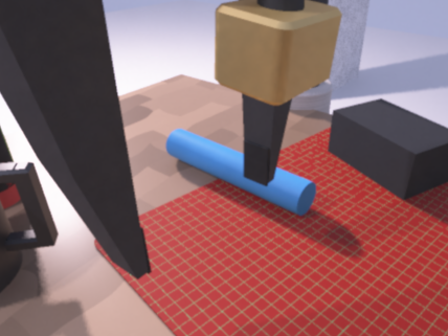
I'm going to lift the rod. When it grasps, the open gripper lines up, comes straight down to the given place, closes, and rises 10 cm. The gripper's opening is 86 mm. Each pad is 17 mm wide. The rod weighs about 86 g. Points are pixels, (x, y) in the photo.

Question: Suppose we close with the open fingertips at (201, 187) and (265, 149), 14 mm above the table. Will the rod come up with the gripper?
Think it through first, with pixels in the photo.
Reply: Way in: clear.
The fingers overlap it by 14 mm from their tips.
Width at the pads: 28 mm
Once gripped, the pads press on it about 5° from head-on.
Weight: about 86 g
Center of mass: (235, 167), 1 mm horizontally from the middle of where it's gripped
The pads can hold that.
Answer: Yes
